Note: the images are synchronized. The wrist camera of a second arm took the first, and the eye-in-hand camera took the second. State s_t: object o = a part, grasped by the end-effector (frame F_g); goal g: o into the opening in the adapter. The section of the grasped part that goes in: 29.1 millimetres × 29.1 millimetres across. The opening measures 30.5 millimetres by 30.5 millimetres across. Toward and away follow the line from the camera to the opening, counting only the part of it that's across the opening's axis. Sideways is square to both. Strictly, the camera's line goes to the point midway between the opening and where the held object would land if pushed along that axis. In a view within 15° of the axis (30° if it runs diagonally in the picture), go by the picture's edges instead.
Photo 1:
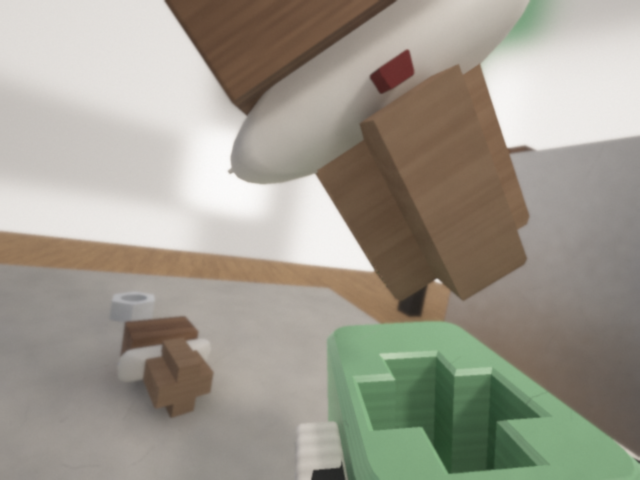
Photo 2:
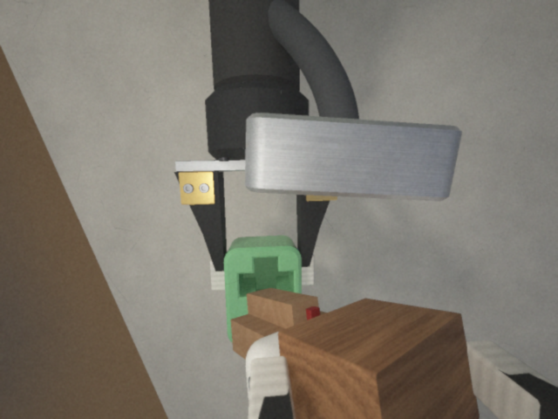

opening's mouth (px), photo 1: (440, 393)
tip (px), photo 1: (446, 252)
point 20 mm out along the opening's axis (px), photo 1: (443, 295)
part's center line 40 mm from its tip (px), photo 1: (354, 61)
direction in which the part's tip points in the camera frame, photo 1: [0.52, 0.78, 0.35]
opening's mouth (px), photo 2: (266, 284)
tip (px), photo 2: (260, 323)
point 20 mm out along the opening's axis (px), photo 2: (268, 302)
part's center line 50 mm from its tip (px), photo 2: (353, 363)
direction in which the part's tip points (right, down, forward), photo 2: [-0.58, 0.15, 0.80]
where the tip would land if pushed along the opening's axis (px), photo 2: (260, 296)
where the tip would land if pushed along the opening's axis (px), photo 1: (442, 373)
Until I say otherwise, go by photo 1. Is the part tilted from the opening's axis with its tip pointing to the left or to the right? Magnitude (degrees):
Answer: right, 21°
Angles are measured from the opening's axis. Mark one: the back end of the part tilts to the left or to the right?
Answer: left
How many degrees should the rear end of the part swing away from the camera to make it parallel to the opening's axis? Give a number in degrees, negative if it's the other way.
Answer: 28
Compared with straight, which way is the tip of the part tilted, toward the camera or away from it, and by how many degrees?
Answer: Away from the camera, 28°
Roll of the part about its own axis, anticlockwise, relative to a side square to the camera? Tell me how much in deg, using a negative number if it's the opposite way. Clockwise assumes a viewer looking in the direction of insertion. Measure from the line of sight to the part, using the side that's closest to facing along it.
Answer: 19
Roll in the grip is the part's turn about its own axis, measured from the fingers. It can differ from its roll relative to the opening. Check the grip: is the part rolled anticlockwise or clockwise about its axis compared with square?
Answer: anticlockwise
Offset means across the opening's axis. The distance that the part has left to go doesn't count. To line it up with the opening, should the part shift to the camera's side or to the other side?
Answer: the camera's side
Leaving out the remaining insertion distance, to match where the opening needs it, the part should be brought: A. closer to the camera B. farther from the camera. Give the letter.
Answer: A
